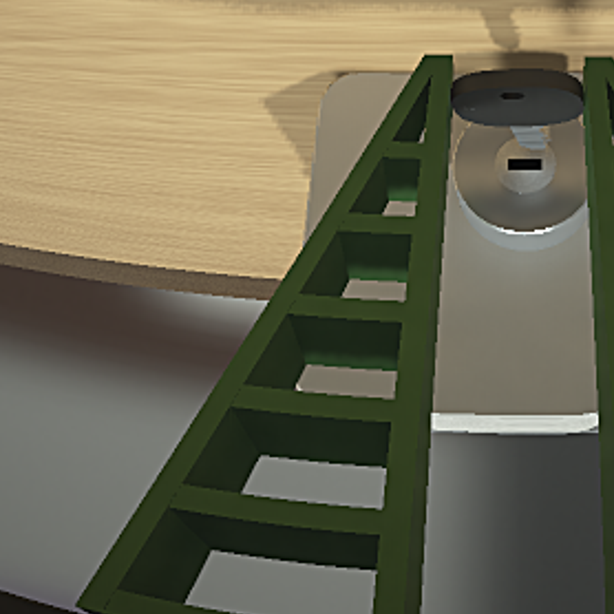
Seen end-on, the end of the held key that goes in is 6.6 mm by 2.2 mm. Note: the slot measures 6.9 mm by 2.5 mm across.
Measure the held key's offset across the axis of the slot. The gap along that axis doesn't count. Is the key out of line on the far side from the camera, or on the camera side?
On the far side from the camera, 3 mm.

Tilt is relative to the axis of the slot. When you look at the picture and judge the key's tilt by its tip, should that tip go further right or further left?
The tip should go further left.

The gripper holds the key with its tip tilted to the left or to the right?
The tip is tilted to the right.

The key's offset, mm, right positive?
3 mm

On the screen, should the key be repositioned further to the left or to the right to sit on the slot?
It should be repositioned further to the left.

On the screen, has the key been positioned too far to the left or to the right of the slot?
It has been positioned too far to the right.

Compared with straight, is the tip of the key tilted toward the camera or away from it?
The tip is tilted 6° away from the camera.

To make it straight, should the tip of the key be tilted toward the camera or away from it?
The tip should be tilted 6° toward the camera.
